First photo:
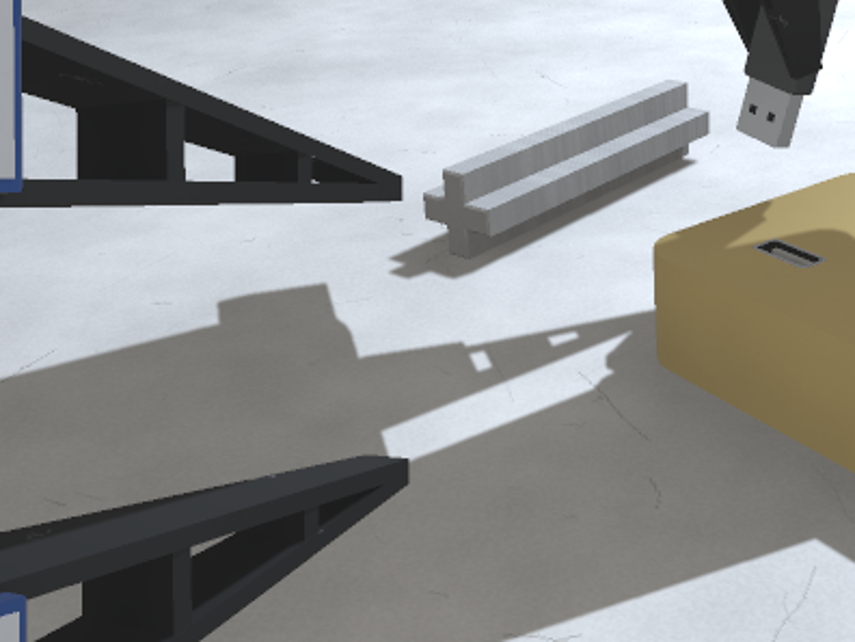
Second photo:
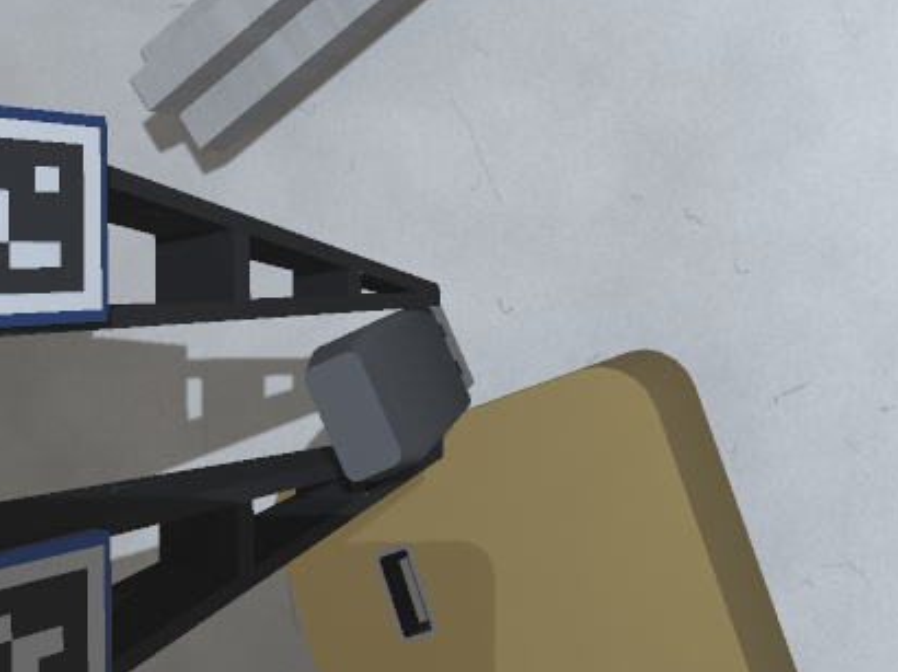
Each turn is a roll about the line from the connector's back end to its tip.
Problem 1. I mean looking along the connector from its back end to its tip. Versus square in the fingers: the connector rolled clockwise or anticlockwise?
anticlockwise
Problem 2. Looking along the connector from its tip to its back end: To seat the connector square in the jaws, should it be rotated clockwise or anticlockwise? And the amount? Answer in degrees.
22° anticlockwise
